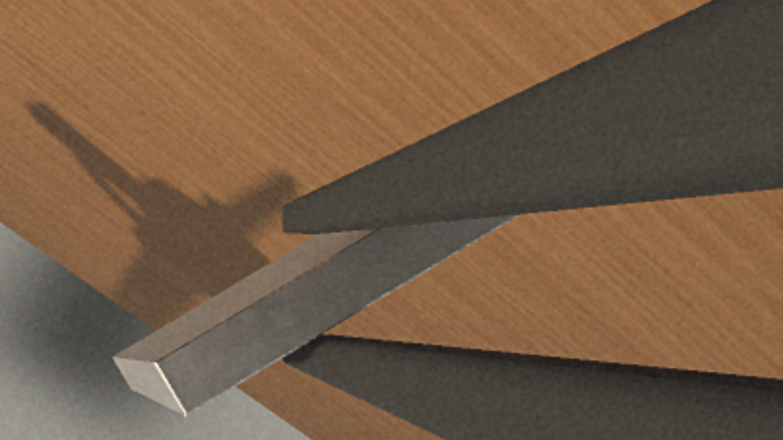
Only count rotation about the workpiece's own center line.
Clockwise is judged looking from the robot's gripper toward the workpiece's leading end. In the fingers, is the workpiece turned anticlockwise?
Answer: Yes
